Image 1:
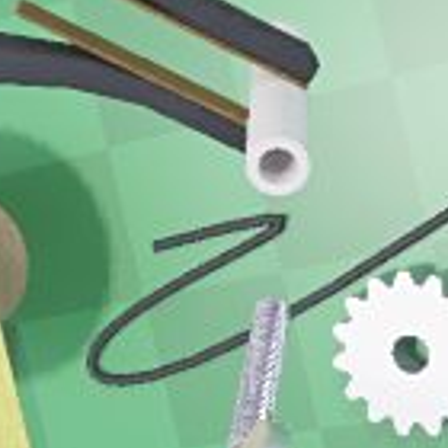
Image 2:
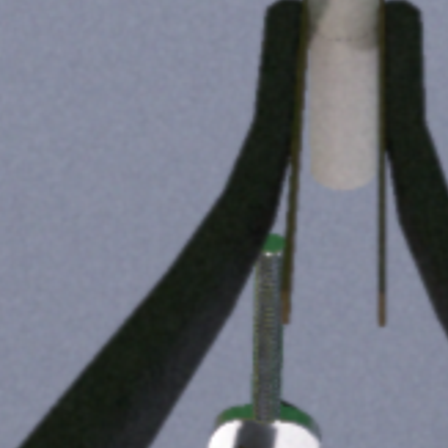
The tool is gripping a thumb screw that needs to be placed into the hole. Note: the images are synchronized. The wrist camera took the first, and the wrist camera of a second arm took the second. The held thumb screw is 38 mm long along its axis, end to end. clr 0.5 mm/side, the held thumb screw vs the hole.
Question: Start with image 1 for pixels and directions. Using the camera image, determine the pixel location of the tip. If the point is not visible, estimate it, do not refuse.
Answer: [272, 310]

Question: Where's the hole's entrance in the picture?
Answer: [277, 166]

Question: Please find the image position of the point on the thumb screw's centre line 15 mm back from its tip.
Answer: [259, 383]

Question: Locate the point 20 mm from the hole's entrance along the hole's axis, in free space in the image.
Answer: [276, 244]

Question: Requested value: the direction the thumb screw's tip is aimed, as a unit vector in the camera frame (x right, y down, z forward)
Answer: [0.10, -0.41, 0.91]

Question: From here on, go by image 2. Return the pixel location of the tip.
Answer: [271, 242]

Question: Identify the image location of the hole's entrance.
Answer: [343, 166]

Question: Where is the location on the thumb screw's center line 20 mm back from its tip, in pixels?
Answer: [267, 367]

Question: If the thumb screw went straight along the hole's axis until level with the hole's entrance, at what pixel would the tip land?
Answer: [268, 137]

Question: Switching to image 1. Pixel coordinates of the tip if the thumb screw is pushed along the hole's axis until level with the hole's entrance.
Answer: [274, 241]

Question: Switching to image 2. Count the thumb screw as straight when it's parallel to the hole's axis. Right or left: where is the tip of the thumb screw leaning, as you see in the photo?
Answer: right

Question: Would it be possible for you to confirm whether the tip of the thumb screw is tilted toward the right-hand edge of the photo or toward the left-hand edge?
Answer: It is tilted toward the right-hand edge.

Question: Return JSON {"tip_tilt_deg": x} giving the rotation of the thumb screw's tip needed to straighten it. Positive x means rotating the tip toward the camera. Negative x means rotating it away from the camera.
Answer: {"tip_tilt_deg": 3.8}

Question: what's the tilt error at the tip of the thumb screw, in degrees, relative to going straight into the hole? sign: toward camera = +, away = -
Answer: -3.8°

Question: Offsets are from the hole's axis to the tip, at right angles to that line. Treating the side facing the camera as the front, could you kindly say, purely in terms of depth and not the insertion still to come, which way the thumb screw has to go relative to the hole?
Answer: Toward the front

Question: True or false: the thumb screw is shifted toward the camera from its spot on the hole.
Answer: False

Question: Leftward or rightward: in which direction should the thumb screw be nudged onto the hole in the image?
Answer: Rightward

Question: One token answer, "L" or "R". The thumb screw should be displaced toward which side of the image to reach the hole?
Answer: R
